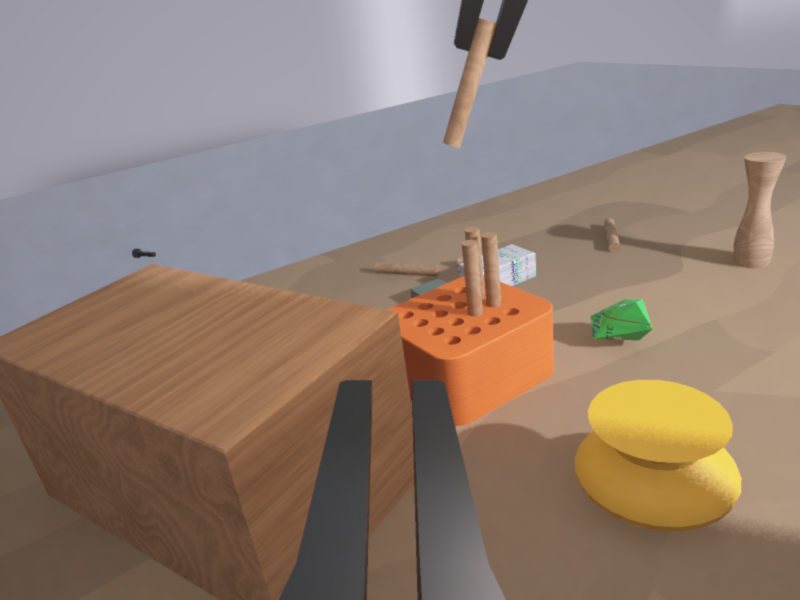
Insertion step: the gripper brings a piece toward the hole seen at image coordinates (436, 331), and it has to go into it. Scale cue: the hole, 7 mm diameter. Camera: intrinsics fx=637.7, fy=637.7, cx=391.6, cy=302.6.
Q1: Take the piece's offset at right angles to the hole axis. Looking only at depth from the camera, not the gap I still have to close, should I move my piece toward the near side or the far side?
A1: Toward the far side.
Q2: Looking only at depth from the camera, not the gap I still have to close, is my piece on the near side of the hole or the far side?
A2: It's on the near side.
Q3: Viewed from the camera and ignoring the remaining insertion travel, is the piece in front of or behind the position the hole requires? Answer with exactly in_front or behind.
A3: in_front
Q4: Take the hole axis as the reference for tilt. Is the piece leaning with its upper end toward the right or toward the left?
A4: Its upper end is leaning toward the right.
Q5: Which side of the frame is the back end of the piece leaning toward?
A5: Right
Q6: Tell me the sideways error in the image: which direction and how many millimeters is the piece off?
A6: Right, 13 mm
